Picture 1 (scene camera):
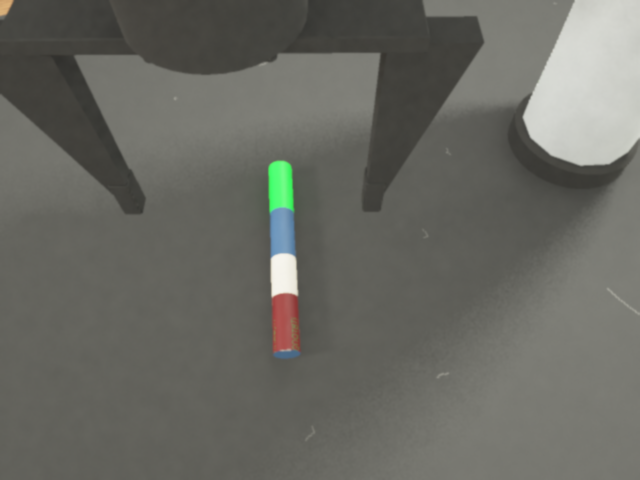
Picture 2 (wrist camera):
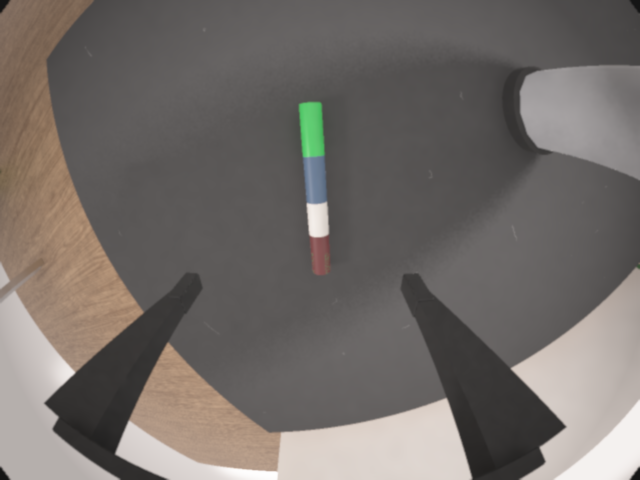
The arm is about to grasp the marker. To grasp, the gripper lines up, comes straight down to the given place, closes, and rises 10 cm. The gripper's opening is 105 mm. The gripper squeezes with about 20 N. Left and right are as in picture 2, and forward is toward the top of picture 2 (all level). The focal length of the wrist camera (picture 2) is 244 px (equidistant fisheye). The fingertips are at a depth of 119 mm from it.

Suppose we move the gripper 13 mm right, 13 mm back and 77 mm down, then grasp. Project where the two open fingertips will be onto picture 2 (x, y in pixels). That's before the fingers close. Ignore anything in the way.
[258, 243] and [387, 242]

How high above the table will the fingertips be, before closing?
20 mm

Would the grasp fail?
Yes.

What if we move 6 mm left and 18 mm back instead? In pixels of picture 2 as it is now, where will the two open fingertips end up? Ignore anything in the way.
[199, 305] and [385, 308]

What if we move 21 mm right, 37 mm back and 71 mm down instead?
[268, 271] and [393, 270]
